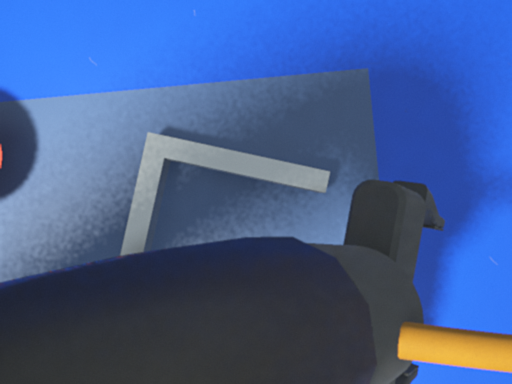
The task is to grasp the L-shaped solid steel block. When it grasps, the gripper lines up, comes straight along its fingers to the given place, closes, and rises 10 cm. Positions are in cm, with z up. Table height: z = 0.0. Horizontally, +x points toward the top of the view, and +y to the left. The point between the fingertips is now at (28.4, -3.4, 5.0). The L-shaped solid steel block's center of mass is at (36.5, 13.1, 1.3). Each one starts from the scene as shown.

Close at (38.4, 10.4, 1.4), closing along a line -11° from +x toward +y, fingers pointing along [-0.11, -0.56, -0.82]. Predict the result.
It's held firmly, and lifts cleanly.

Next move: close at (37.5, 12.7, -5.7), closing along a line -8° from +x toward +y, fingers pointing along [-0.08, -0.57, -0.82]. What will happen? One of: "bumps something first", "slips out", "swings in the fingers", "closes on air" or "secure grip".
bumps something first

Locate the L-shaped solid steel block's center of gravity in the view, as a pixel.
(199, 185)

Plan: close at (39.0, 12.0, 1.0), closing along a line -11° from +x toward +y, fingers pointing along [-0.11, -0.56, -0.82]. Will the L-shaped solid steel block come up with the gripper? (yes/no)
yes

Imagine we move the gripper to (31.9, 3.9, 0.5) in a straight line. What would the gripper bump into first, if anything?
The L-shaped solid steel block
